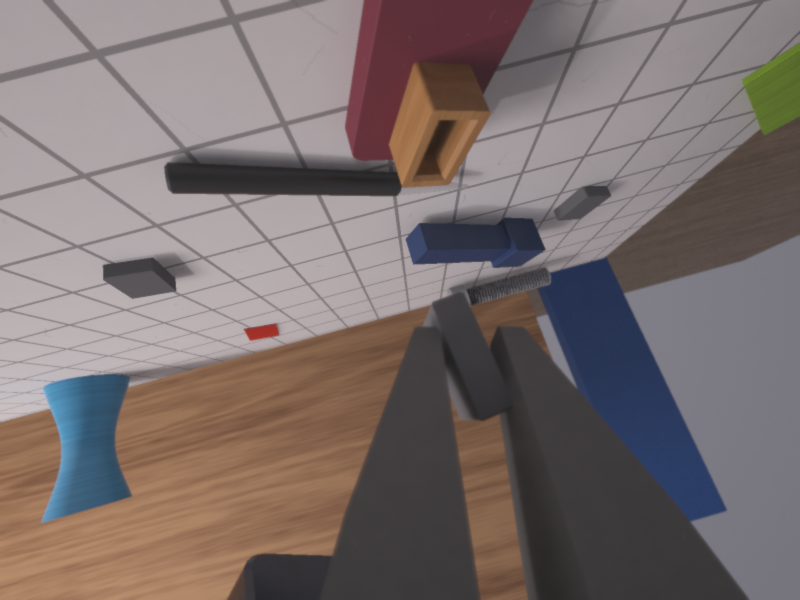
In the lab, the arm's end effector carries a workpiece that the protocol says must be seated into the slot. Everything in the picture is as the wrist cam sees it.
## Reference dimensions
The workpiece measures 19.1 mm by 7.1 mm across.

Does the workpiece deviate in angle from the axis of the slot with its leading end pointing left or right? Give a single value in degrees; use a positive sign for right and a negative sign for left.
-6
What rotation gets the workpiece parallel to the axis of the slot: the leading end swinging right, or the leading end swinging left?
right
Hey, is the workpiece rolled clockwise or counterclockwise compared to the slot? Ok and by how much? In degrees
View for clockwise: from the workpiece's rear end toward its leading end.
counterclockwise, 13 deg
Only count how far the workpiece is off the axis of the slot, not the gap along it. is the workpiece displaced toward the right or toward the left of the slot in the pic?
toward the left
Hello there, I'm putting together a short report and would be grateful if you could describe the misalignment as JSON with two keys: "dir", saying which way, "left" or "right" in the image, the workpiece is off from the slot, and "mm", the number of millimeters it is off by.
{"dir": "left", "mm": 12.7}
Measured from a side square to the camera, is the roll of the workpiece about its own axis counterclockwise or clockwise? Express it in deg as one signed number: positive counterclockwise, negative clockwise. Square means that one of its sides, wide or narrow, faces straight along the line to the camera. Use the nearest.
-14
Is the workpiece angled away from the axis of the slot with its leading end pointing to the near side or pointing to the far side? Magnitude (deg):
near side, 2 deg
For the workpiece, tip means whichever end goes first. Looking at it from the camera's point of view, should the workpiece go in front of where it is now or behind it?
behind
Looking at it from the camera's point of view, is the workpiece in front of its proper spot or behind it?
front
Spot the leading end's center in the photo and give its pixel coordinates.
[439, 309]
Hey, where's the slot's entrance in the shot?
[442, 153]
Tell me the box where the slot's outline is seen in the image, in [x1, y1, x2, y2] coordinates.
[416, 123, 472, 179]
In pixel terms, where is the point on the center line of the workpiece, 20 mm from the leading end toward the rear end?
[476, 395]
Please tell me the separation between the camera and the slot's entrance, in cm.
10.8 cm
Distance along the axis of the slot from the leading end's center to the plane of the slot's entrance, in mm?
44.0 mm
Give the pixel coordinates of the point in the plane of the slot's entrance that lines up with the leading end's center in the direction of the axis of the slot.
[390, 152]
